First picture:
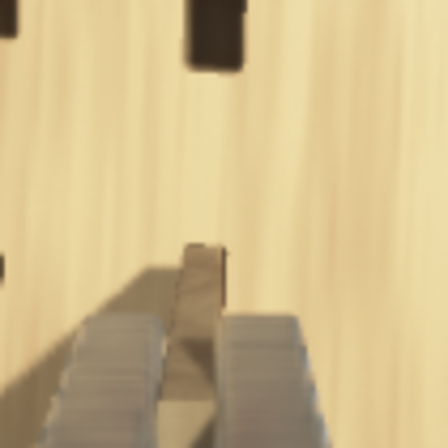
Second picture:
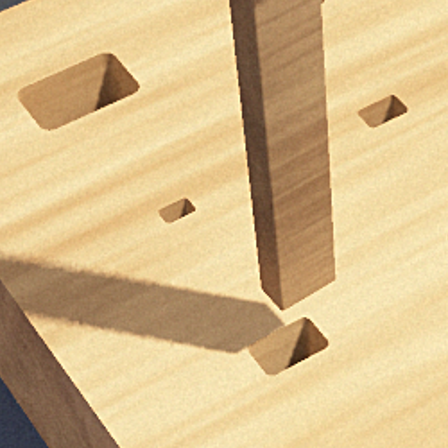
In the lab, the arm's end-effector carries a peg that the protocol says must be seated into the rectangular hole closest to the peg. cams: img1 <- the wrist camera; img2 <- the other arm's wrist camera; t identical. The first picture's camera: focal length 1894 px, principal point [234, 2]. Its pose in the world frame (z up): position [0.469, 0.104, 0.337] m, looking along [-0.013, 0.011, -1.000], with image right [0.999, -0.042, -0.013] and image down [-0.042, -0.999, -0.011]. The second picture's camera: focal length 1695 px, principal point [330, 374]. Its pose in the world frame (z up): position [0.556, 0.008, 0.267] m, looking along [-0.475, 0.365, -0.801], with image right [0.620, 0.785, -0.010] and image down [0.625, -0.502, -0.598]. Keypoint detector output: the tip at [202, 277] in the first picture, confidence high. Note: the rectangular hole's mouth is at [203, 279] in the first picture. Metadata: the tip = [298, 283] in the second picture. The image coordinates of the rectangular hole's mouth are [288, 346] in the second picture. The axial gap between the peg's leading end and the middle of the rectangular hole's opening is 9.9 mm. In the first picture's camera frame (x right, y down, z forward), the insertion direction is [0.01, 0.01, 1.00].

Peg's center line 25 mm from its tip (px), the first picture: [198, 322]
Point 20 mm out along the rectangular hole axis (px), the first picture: [198, 305]
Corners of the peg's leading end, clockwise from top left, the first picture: [183, 245], [221, 245], [221, 310], [183, 310]
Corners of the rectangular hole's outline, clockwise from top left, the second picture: [244, 347], [306, 314], [331, 345], [269, 378]
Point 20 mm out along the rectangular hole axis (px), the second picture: [282, 225]
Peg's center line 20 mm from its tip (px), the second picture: [288, 155]
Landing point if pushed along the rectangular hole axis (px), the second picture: [300, 340]
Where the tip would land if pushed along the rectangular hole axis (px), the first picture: [205, 266]
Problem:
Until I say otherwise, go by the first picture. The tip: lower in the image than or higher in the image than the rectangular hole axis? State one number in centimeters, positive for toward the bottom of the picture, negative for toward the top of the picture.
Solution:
-0.16
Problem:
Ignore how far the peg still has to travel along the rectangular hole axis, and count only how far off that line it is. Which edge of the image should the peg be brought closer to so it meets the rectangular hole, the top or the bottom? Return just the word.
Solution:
bottom
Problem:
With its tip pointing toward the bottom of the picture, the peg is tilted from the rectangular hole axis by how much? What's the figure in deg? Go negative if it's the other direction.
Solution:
-2
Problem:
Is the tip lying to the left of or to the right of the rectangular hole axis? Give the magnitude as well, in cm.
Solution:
0.02 cm right
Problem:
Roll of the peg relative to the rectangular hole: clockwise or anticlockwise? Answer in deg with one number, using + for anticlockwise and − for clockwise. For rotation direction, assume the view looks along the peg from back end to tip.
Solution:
2
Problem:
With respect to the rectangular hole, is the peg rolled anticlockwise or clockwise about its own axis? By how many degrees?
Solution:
2° anticlockwise
